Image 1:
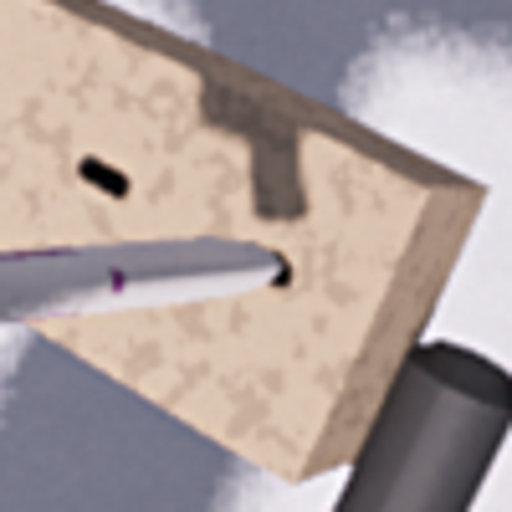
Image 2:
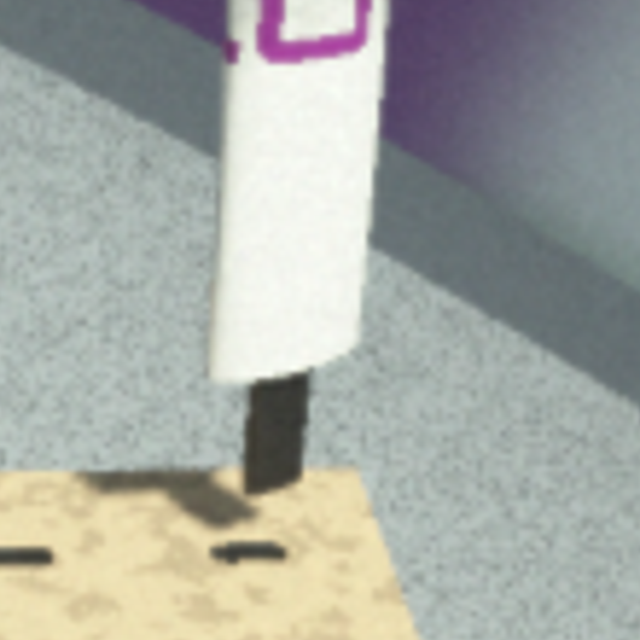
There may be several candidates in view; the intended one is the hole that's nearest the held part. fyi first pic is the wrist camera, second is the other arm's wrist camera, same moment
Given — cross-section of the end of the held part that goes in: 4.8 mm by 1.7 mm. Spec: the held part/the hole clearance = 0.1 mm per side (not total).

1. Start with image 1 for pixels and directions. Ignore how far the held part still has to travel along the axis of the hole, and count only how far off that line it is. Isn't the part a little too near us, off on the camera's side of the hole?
Yes
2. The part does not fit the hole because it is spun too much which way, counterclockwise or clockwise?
counterclockwise
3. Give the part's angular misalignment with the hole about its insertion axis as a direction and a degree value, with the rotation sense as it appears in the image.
anticlockwise 28 deg
